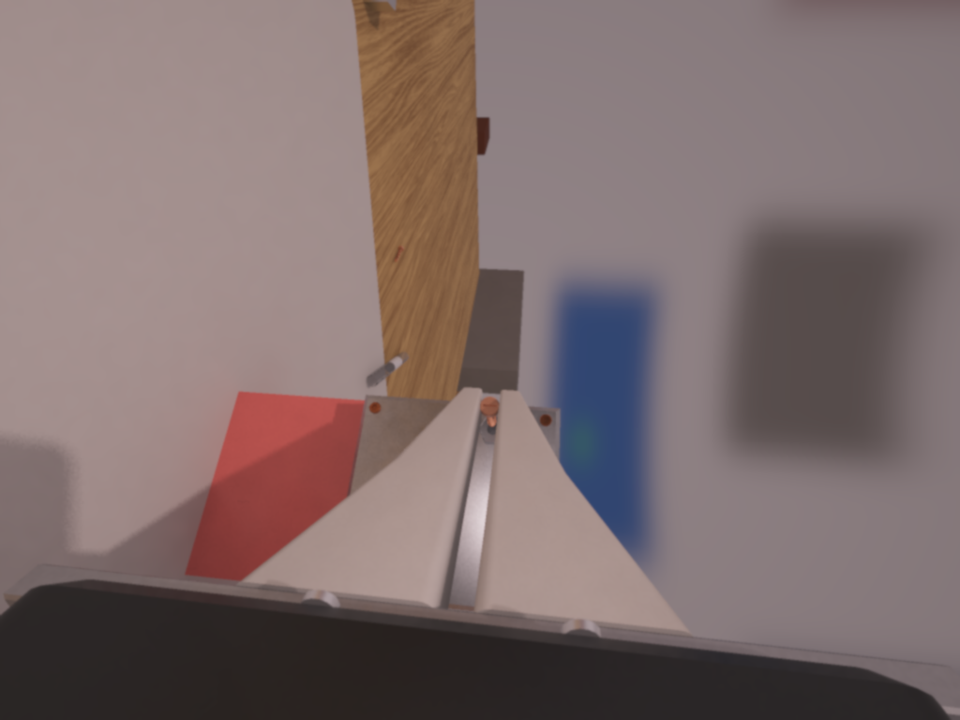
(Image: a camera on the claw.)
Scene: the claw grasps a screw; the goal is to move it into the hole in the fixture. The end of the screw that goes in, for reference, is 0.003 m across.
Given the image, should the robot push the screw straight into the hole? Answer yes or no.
Yes. It's lined up and straight, so guide it straight in.
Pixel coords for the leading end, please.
[491, 422]
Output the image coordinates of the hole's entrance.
[493, 428]
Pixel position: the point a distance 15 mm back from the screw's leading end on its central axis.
[490, 411]
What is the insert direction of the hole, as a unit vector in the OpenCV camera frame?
[0.06, 0.35, 0.93]
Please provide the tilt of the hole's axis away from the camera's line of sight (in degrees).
11 deg
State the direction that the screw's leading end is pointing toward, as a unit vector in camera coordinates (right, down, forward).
[0.06, 0.35, 0.94]
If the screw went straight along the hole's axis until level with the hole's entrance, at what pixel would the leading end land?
[492, 428]
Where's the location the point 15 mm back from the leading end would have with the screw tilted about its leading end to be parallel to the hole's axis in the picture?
[490, 411]
